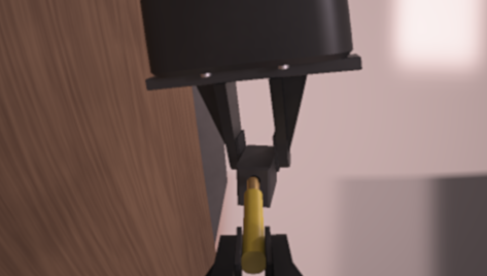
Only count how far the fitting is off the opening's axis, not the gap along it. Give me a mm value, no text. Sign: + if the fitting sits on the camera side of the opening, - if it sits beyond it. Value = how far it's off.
1.8

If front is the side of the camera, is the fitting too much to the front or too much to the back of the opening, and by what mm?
Too much to the front, 1.8 mm.

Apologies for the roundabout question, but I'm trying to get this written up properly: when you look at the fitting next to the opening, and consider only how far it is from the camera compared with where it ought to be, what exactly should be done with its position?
Move it farther from the camera

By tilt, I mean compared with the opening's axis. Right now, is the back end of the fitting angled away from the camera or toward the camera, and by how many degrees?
Toward the camera, 4.1 degrees

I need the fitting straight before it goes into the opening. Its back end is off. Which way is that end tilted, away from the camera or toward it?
Toward the camera.

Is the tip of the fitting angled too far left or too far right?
Too far left

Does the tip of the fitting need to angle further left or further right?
Further right
